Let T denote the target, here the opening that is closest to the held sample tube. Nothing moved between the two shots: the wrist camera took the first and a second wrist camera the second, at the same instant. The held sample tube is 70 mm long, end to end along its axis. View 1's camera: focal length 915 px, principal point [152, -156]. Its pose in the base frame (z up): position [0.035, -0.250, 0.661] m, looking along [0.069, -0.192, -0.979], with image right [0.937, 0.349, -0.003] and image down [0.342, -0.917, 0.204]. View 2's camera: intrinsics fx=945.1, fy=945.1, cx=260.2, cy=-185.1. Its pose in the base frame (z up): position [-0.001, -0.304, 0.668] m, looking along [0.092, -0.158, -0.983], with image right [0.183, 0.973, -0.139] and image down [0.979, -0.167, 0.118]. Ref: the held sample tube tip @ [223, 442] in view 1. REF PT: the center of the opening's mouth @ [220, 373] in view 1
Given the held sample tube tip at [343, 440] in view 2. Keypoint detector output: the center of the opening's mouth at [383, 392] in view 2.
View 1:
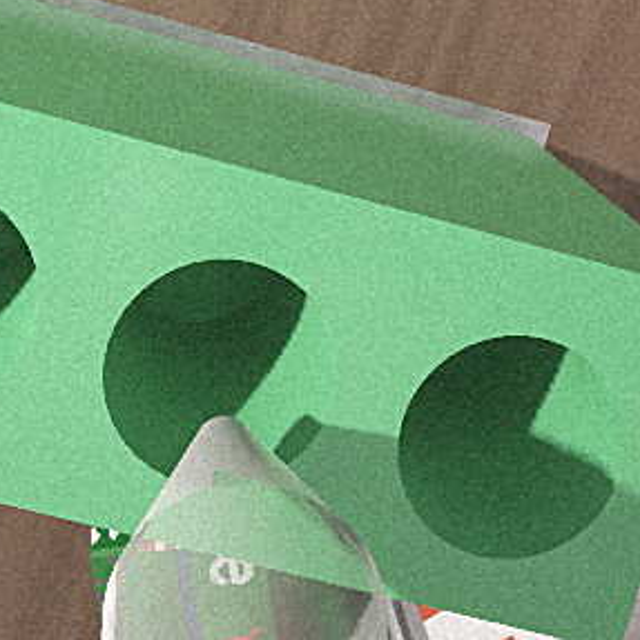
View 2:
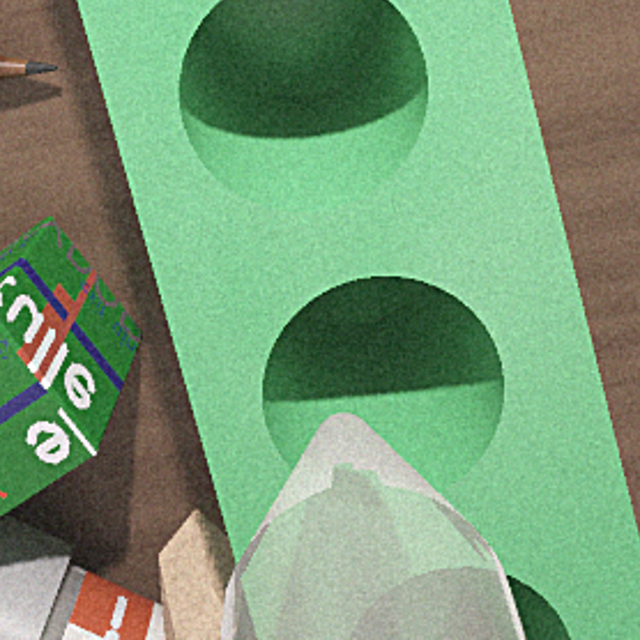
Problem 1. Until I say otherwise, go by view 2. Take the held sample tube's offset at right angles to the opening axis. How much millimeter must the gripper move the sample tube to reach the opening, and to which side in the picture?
5 mm to the right
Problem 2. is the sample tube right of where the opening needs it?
no
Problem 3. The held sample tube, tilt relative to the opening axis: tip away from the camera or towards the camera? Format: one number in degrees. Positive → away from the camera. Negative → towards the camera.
2
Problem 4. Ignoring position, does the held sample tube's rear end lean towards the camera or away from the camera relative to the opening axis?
towards
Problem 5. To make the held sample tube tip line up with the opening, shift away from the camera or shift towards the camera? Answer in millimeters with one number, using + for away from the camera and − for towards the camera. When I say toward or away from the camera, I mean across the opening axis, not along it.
-2
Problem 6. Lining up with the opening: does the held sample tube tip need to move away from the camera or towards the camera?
towards
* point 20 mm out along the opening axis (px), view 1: [249, 522]
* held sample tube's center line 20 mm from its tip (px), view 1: [244, 615]
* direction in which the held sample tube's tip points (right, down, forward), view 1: [0.00, -0.04, 1.00]
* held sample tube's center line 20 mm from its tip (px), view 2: [367, 621]
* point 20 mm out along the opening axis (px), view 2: [420, 560]
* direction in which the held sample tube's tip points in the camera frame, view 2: [0.00, -0.04, 1.00]
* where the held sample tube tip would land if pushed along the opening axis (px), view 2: [340, 416]
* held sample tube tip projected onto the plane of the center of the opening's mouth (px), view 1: [219, 420]
